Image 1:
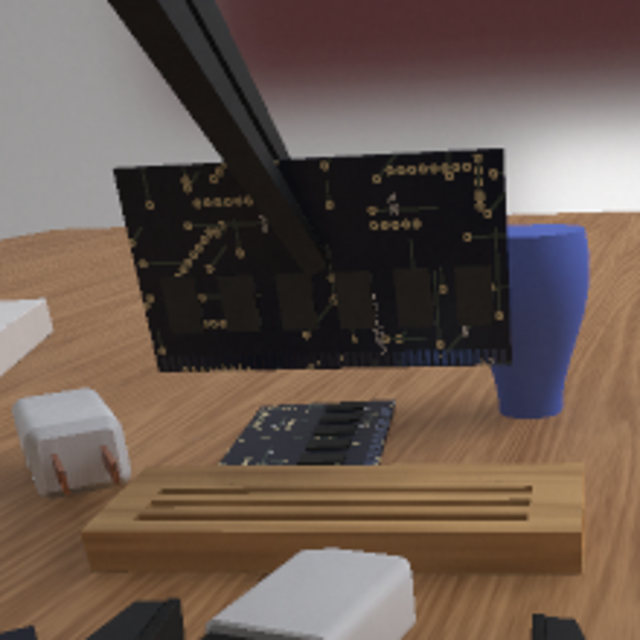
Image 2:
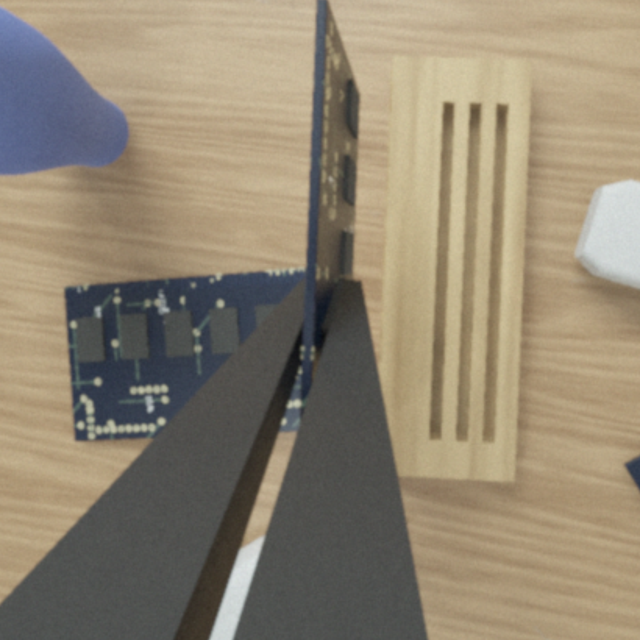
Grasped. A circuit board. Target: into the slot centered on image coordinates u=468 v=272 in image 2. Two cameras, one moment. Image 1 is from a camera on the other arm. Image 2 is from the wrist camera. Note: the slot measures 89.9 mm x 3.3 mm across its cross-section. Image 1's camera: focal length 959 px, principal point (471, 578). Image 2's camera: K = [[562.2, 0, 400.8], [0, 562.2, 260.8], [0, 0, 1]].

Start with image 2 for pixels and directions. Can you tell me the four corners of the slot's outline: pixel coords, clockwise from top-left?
(469, 104), (481, 104), (468, 439), (455, 439)
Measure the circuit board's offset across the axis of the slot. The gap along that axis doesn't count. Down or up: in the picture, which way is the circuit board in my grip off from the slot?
down
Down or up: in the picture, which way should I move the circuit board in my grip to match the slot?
up
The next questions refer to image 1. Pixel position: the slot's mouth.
(334, 503)
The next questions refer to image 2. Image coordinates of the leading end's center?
(349, 289)
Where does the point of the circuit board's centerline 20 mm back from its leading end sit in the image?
(336, 294)
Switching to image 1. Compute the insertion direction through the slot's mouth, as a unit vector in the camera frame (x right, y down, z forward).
[0.06, 0.87, 0.49]
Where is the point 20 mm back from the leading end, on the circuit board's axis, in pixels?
(320, 284)
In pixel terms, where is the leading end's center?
(332, 368)
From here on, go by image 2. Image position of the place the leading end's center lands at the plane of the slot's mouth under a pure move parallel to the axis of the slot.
(360, 284)
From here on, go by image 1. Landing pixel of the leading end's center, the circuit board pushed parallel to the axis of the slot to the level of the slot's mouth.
(343, 455)
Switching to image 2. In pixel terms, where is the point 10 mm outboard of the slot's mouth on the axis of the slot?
(472, 273)
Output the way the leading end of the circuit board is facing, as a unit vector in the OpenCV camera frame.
[0.03, 0.00, 1.00]
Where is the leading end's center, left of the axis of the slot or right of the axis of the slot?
Left
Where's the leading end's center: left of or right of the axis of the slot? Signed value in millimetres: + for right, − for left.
-28.9
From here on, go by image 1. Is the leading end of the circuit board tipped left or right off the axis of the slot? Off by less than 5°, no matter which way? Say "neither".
neither
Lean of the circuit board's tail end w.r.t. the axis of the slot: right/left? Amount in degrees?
0°
